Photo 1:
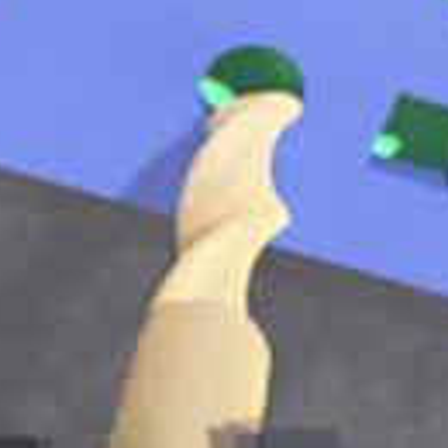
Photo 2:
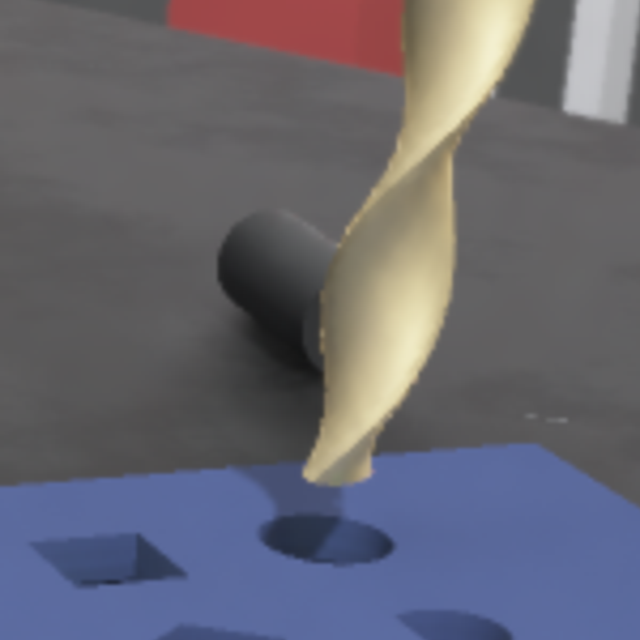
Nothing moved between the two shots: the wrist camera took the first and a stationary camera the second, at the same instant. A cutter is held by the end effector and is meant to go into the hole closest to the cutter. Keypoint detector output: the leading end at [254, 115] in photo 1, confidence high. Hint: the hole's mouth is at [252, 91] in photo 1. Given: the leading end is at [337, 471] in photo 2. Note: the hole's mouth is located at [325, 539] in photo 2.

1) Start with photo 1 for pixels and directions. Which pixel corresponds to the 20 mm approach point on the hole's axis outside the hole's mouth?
[259, 180]
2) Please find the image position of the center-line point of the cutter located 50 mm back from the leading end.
[204, 351]
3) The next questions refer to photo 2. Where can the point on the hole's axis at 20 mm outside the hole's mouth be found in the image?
[348, 327]
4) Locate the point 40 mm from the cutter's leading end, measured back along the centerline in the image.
[456, 38]
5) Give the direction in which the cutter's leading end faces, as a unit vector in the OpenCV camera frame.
[-0.22, 0.92, 0.34]
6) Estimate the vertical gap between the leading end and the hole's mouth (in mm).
6.7 mm
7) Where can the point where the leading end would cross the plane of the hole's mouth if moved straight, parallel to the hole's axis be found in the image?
[329, 540]
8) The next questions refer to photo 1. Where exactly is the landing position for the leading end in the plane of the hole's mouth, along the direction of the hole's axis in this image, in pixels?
[252, 87]
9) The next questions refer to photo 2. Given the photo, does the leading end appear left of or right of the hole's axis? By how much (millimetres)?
Right, 0.4 mm
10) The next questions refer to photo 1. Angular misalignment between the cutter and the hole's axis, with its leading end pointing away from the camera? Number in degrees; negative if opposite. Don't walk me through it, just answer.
6
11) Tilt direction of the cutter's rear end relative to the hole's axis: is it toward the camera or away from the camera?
Toward
